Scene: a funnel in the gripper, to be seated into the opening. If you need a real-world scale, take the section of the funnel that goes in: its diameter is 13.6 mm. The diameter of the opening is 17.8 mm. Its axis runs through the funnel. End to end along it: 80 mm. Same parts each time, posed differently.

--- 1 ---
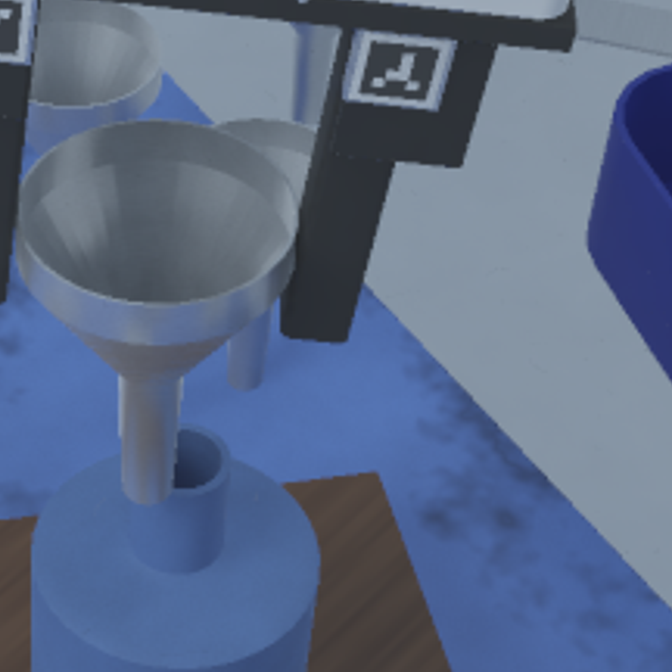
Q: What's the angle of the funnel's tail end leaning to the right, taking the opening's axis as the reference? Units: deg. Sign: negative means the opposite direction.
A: -1

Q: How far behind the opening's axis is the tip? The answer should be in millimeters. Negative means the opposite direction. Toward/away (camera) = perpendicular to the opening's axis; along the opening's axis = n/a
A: -12
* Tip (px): [147, 486]
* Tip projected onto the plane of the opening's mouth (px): [146, 496]

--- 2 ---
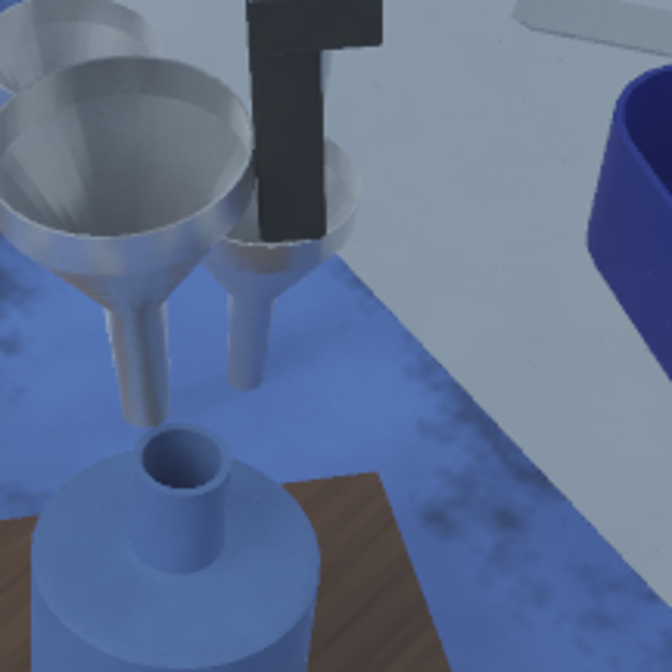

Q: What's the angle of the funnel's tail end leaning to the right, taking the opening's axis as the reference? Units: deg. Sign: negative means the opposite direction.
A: -6

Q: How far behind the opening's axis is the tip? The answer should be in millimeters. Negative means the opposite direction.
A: 12
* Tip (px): [146, 409]
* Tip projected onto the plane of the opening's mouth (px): [146, 416]

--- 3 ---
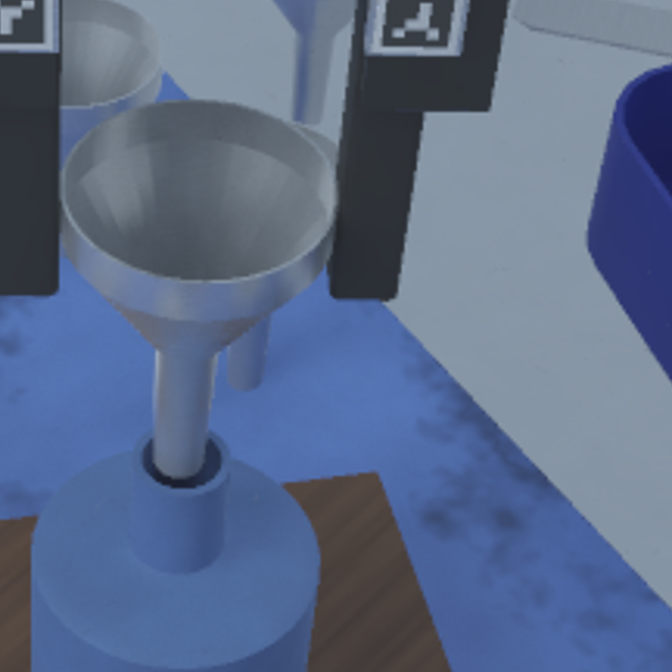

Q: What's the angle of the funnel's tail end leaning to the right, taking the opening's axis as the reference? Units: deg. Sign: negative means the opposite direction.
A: 0

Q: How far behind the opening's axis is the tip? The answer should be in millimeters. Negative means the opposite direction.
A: 0
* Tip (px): [178, 459]
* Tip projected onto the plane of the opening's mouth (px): [178, 459]

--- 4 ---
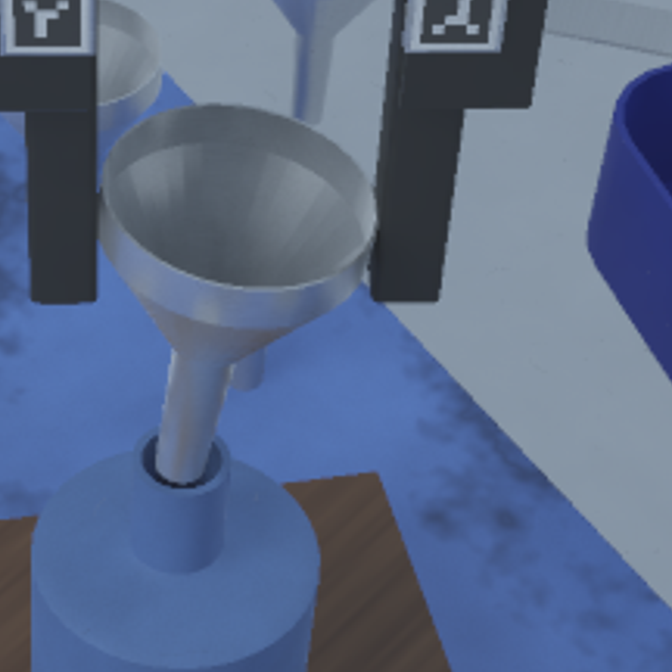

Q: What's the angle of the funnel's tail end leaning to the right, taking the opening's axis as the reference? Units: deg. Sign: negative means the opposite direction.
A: 6

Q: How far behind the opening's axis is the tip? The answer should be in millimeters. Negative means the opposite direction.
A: -3
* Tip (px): [179, 464]
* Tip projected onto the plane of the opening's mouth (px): [179, 469]

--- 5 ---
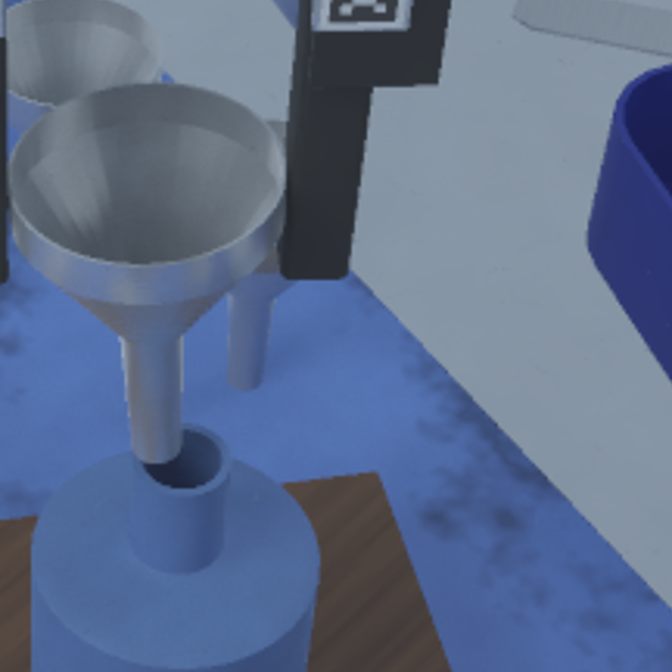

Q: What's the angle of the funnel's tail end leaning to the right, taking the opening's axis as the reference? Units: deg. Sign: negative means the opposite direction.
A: -4

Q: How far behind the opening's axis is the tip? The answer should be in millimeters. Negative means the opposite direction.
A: -1
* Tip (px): [156, 445]
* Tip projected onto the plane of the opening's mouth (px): [155, 460]

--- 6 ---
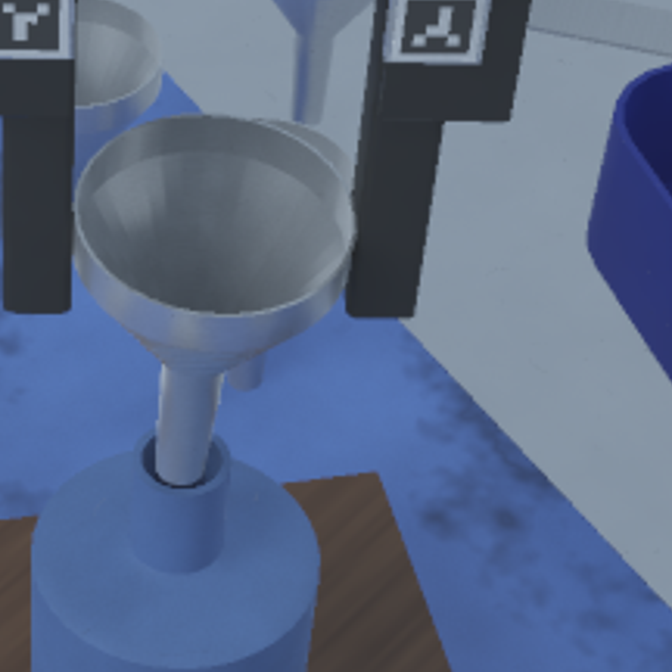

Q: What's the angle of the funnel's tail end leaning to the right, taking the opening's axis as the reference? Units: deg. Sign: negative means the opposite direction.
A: 2

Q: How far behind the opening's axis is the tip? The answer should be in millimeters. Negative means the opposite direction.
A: -4
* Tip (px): [179, 465]
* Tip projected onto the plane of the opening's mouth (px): [179, 473]

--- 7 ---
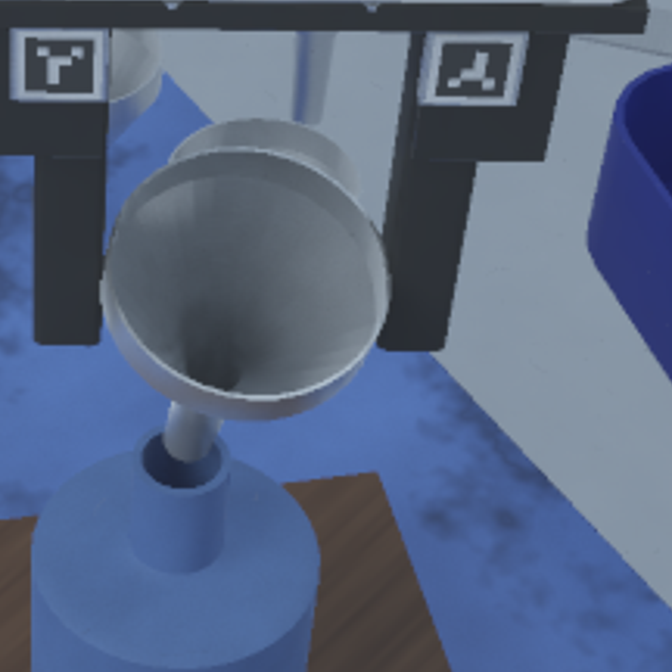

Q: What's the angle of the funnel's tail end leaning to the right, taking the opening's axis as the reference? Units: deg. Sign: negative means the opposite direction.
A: 7

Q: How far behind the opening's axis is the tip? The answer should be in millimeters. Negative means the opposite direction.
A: 4
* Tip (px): [187, 439]
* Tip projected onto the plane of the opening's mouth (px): [187, 445]

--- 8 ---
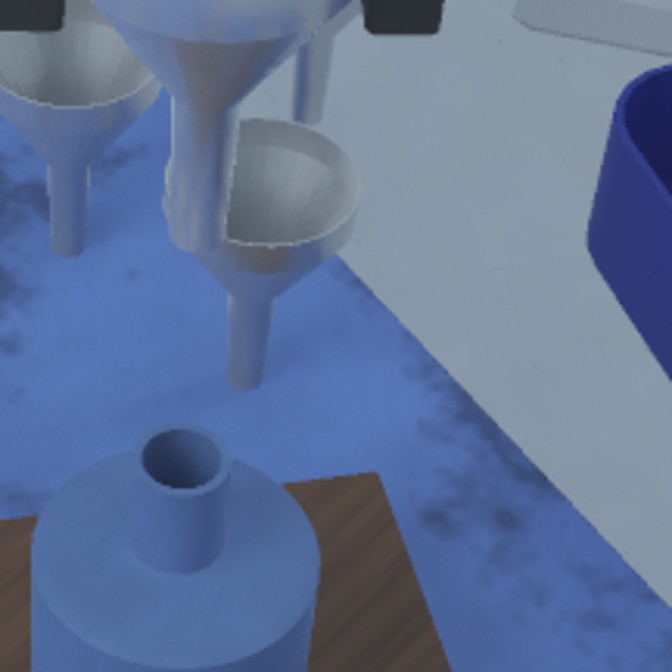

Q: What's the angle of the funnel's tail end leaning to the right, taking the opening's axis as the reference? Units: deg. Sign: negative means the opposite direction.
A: 0

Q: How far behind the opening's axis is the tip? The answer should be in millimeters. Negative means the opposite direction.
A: 0
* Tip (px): [197, 234]
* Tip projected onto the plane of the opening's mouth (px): [181, 458]
